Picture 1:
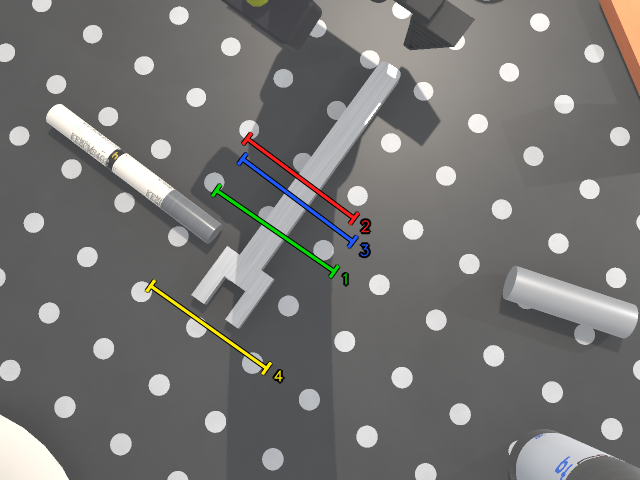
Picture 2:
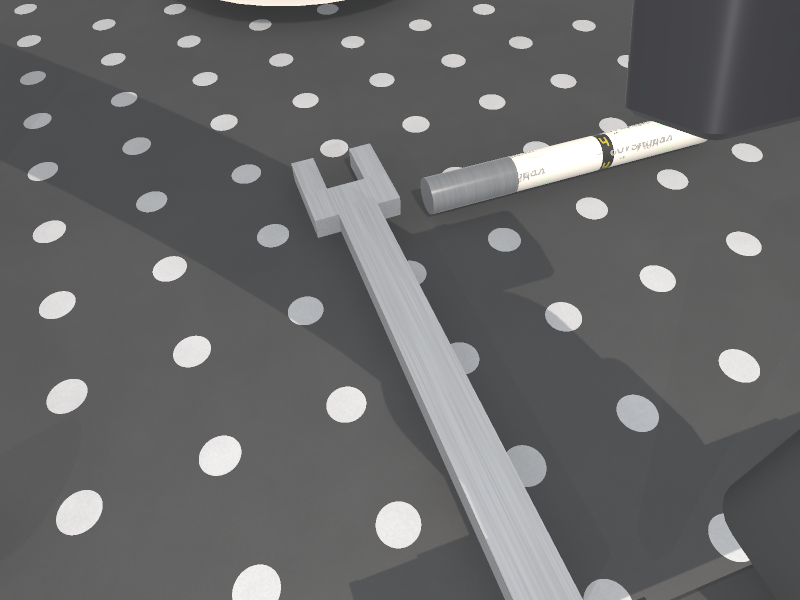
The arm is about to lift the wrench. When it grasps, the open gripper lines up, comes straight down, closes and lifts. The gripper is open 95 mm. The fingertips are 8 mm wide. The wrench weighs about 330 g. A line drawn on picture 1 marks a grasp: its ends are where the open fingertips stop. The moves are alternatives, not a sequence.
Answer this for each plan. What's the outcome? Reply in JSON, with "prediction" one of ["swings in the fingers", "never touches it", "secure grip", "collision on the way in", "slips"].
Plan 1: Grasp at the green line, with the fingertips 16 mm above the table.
{"prediction": "never touches it"}
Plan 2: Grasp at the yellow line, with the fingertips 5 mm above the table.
{"prediction": "never touches it"}
